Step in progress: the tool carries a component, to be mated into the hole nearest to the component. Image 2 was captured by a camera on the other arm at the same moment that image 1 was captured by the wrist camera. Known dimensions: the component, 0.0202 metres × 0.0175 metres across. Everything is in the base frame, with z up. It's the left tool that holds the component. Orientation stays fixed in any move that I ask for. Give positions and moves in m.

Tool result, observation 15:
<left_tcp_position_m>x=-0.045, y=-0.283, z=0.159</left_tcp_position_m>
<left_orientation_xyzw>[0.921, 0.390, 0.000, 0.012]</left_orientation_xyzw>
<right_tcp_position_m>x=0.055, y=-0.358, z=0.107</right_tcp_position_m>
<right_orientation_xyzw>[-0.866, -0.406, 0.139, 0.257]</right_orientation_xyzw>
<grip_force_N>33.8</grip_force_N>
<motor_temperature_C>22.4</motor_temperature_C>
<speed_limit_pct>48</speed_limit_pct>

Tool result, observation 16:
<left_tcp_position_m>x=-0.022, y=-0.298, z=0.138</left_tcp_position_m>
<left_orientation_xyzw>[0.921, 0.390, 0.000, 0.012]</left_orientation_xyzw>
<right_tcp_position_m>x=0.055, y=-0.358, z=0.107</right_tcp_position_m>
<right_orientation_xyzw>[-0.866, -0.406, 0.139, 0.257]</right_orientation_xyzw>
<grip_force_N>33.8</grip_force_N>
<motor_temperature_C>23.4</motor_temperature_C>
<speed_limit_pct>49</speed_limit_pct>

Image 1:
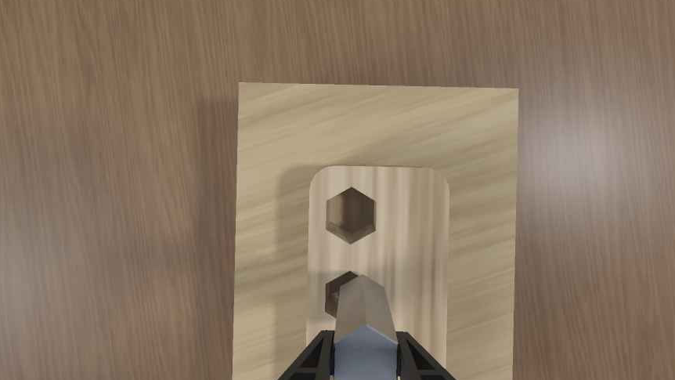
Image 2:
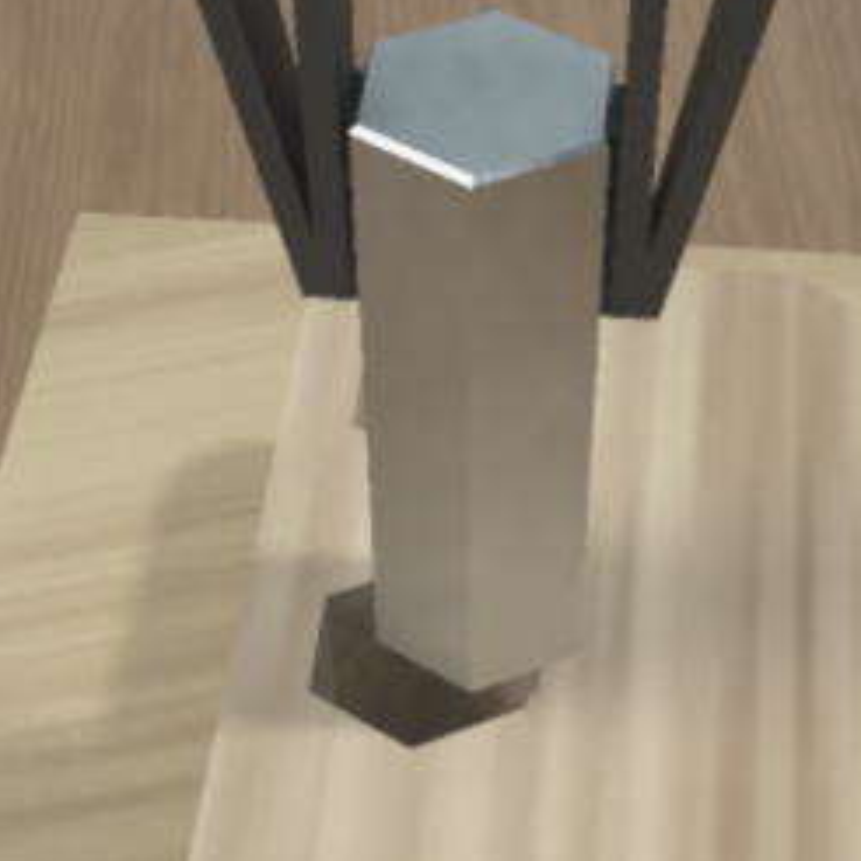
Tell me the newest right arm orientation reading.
[-0.866, -0.406, 0.139, 0.257]

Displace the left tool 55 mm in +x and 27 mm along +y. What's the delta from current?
x=0.055, y=0.027, z=0.000

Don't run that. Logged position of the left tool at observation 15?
x=-0.045, y=-0.283, z=0.159
